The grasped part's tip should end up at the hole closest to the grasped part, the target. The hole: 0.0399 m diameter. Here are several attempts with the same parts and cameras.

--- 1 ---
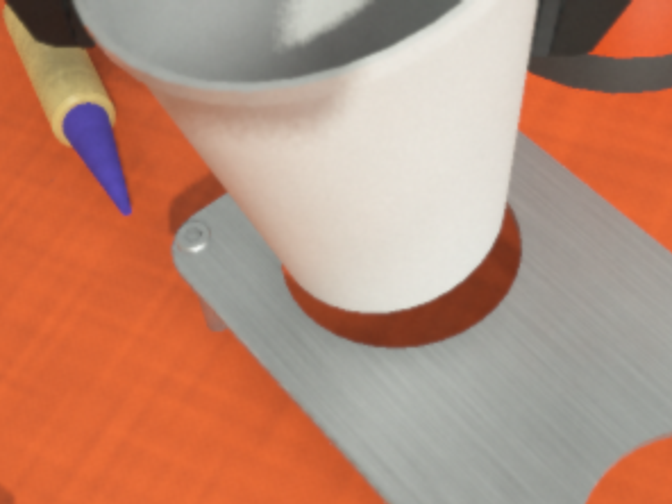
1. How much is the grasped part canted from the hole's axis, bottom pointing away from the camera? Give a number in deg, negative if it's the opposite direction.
4.6
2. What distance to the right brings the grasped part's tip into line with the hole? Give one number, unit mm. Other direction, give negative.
1.9
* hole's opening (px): (399, 247)
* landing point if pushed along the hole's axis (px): (388, 241)

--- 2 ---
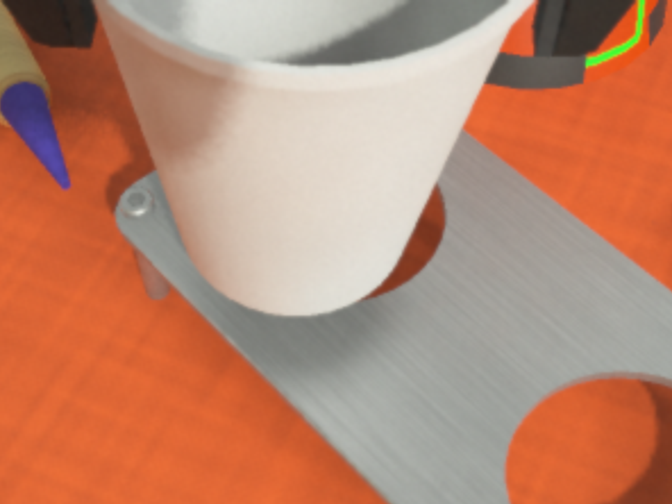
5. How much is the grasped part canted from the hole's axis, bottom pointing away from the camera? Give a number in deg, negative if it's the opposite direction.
5.6
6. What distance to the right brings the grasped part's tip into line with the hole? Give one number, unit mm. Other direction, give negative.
6.6
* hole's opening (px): (332, 213)
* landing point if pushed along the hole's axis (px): (295, 265)

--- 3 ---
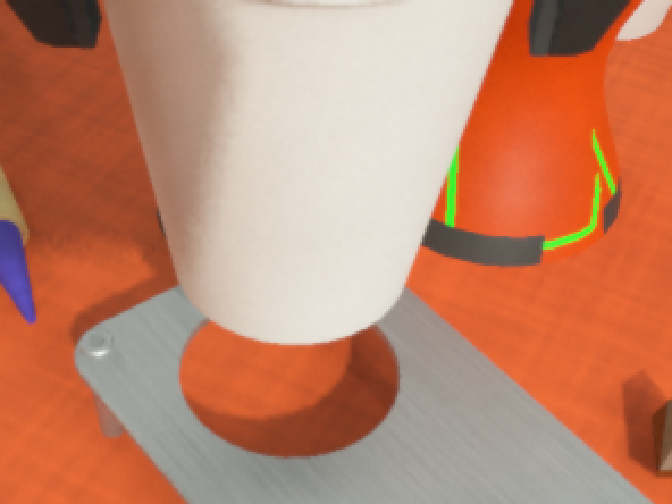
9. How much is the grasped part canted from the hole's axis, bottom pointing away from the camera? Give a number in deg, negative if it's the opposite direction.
0.0
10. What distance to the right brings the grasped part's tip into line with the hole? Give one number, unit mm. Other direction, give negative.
0.7
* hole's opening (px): (289, 369)
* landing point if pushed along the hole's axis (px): (286, 367)

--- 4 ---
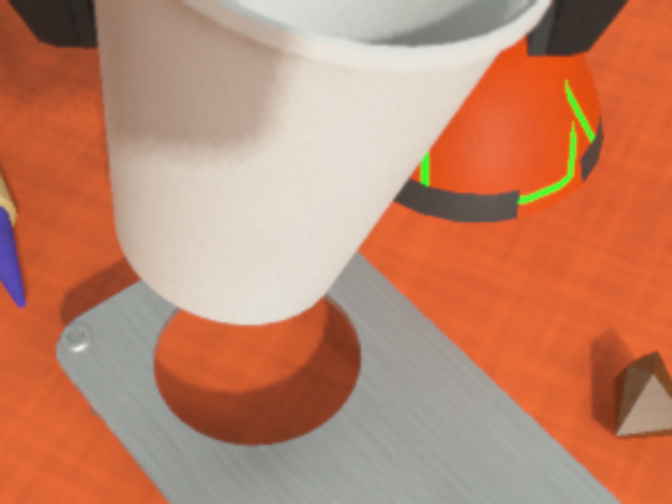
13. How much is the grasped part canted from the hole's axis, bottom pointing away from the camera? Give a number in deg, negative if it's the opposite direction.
3.1
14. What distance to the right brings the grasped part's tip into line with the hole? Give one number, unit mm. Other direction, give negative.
2.3
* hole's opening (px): (256, 355)
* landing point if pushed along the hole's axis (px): (244, 354)

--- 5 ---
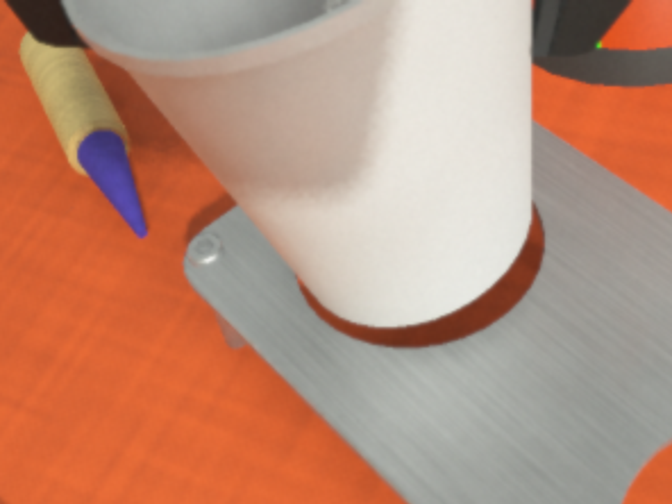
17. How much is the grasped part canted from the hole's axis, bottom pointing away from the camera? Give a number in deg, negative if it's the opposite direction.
-0.4
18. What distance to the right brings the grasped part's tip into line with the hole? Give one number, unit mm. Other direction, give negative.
0.5
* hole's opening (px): (416, 246)
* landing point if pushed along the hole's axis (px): (413, 245)
